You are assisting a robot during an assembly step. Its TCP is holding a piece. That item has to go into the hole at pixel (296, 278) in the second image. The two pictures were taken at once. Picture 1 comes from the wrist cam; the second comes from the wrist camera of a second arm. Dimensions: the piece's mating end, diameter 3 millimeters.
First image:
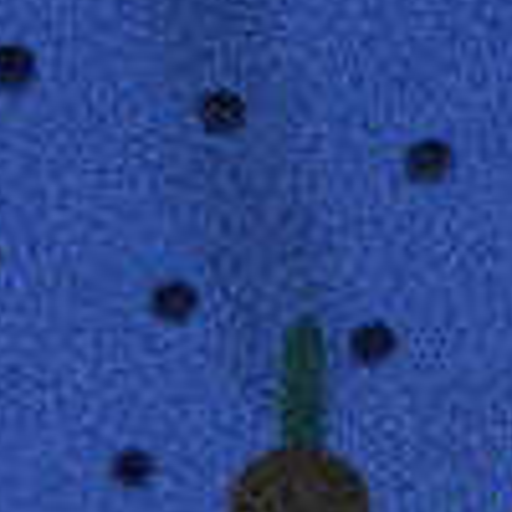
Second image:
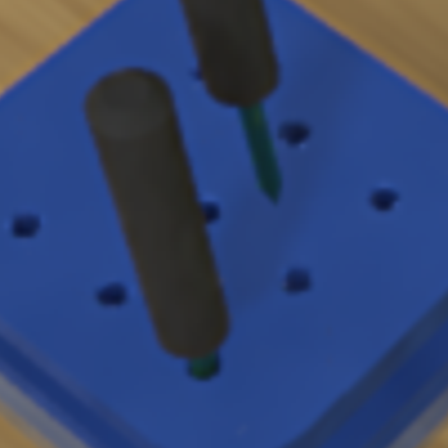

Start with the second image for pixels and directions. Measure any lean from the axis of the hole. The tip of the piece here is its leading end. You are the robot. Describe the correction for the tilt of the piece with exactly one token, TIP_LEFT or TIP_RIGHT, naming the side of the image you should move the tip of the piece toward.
TIP_LEFT

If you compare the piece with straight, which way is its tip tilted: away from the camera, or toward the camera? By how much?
Toward the camera, 2 degrees

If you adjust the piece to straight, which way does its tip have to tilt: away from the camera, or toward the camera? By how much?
Away from the camera, 2 degrees

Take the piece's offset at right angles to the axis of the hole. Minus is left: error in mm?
-0.6 mm

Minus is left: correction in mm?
0.6 mm

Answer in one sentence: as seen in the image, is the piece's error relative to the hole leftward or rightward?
Its error is leftward.

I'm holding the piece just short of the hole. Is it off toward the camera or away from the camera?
It's off away from the camera.

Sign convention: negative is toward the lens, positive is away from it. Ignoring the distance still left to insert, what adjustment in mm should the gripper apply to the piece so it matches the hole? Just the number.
-7.8
